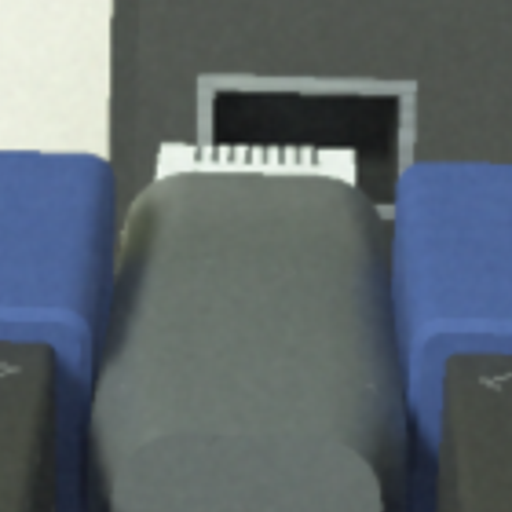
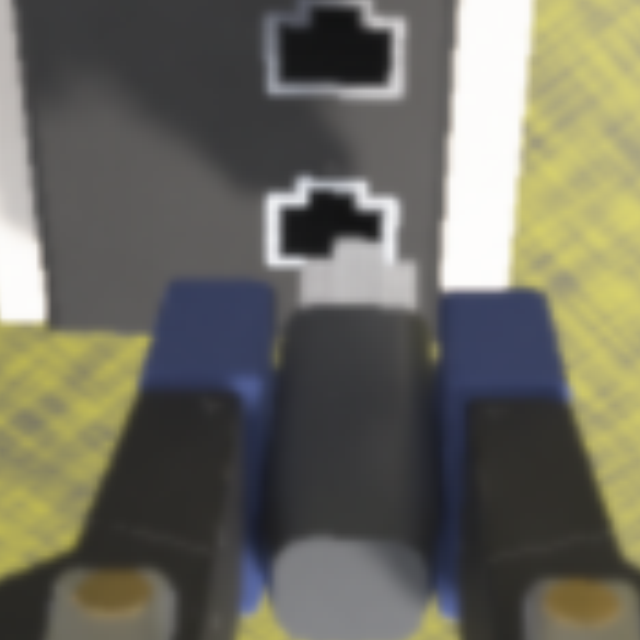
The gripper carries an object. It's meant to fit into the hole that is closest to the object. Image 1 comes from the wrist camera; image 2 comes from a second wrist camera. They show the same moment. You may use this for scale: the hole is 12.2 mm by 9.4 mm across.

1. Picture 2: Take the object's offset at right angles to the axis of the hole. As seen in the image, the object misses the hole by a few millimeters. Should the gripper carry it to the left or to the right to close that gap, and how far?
To the left, 3 mm
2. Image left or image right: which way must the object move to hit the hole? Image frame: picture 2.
Image left
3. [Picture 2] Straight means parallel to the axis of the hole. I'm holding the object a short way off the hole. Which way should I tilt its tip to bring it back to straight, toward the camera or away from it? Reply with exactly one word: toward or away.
toward
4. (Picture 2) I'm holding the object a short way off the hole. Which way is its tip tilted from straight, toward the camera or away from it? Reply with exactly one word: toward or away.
away
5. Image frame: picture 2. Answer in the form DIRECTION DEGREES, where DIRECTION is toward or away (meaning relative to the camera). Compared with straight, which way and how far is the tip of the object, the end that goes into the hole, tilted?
away 9
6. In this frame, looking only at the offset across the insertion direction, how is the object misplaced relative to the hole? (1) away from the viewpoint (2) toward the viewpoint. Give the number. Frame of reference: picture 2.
2
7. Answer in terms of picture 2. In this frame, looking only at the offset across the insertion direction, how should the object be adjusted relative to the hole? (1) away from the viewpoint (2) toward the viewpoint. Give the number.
1
